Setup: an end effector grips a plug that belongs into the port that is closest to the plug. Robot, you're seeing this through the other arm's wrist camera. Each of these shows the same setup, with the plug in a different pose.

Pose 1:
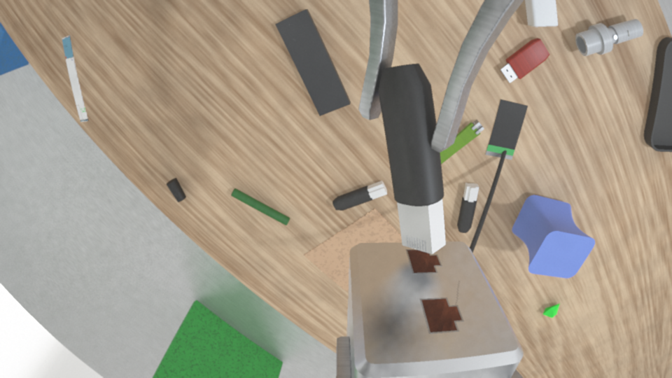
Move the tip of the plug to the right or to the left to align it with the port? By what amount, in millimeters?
0.0 mm
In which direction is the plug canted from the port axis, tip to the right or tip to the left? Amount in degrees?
12.6 degrees right
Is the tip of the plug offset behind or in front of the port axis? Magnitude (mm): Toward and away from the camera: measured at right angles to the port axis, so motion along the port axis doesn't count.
0.1 mm in front
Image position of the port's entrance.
(421, 260)
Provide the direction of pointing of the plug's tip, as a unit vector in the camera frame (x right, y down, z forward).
[0.18, 0.95, 0.26]

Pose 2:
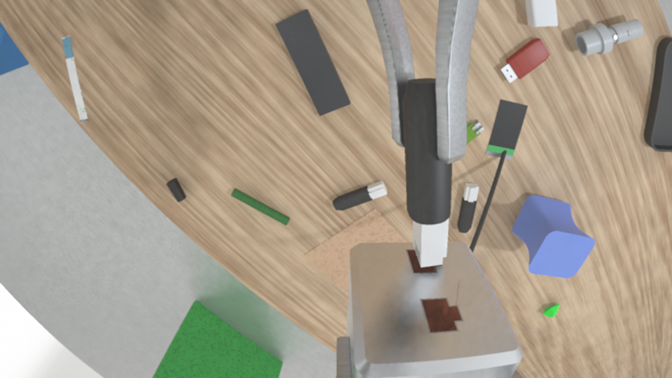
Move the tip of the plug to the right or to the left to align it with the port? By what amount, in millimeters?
1.6 mm left
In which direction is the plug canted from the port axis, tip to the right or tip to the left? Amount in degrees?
6.5 degrees right
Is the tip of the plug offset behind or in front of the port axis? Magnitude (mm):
0.8 mm behind
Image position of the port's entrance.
(421, 260)
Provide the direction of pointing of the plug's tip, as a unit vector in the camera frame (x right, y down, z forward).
[0.11, 0.91, 0.41]

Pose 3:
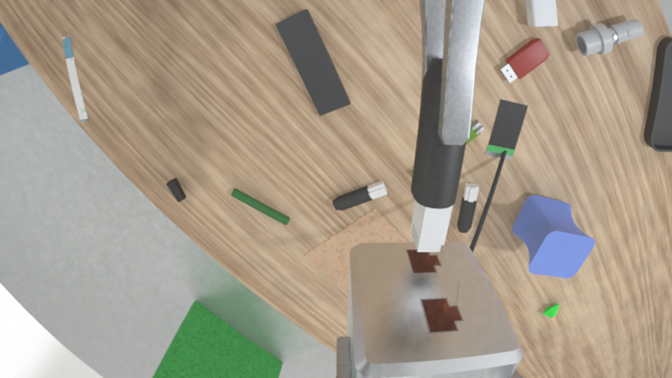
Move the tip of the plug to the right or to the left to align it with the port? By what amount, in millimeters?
0.0 mm
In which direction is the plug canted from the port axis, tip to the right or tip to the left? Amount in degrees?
1.7 degrees left
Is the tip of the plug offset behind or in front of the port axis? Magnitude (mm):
0.2 mm behind
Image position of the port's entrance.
(421, 260)
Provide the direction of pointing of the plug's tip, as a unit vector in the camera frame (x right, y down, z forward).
[-0.02, 0.89, 0.45]

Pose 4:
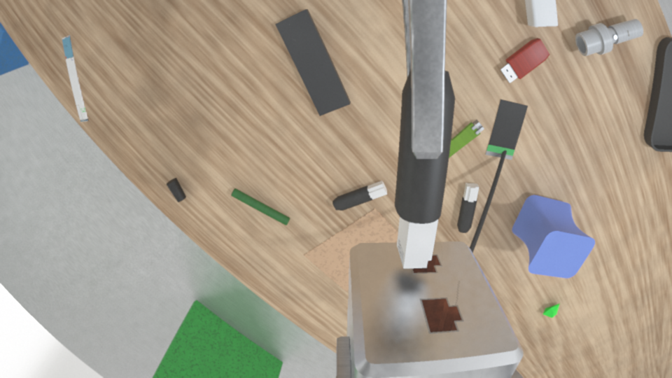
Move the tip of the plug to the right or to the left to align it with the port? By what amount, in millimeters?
3.2 mm right
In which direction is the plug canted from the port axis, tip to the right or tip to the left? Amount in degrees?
0.1 degrees right
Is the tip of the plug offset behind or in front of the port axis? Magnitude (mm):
5.3 mm in front
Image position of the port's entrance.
(421, 260)
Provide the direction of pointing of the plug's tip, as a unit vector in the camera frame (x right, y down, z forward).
[0.00, 0.91, 0.41]

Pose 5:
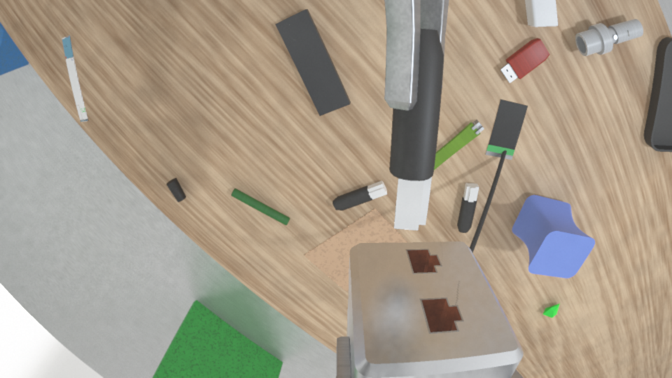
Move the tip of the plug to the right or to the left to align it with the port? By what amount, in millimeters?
6.2 mm right
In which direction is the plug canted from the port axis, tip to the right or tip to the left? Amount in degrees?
0.0 degrees
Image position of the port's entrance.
(421, 260)
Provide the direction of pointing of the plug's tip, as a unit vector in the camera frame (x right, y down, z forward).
[0.00, 0.91, 0.42]

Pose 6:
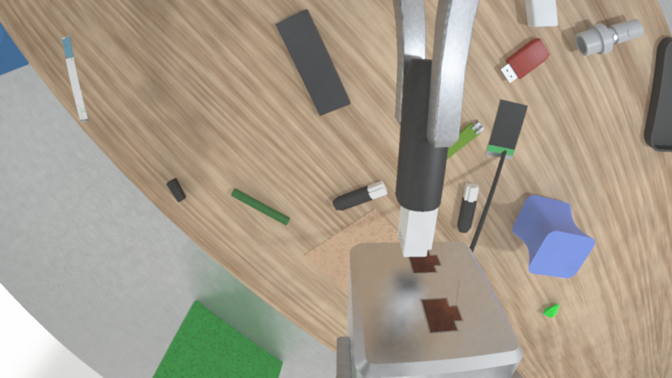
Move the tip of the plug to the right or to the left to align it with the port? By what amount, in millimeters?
3.6 mm right
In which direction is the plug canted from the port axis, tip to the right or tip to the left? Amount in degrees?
0.1 degrees left
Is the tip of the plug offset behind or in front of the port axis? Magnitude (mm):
2.7 mm in front
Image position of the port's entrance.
(421, 260)
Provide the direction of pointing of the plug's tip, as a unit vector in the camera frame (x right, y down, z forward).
[-0.01, 0.91, 0.42]

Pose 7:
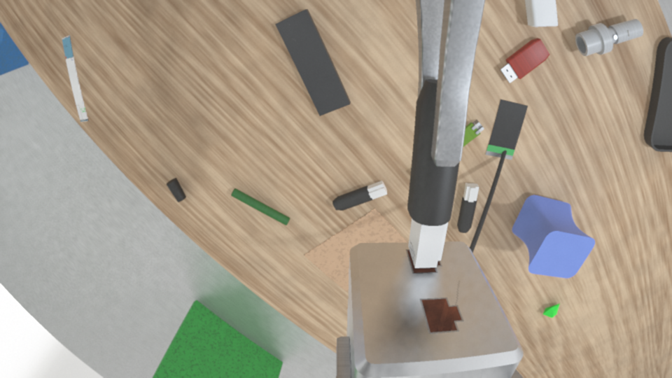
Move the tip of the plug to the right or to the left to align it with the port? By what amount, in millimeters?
0.0 mm
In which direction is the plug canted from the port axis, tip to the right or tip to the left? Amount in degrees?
0.0 degrees
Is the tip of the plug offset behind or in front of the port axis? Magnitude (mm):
0.0 mm
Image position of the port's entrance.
(421, 260)
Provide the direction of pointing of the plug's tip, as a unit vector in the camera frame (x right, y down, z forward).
[0.00, 0.91, 0.42]

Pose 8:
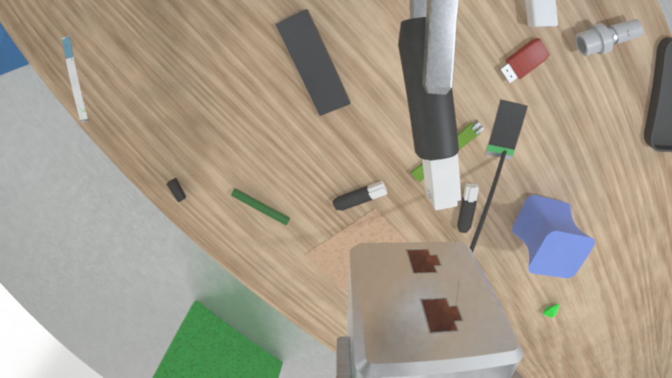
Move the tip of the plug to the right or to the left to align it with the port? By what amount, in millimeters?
3.2 mm left
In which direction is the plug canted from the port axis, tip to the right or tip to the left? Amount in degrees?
12.2 degrees right
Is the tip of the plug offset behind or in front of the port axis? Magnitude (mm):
5.9 mm behind
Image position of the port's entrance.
(421, 260)
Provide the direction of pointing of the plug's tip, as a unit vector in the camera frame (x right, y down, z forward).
[0.19, 0.92, 0.34]
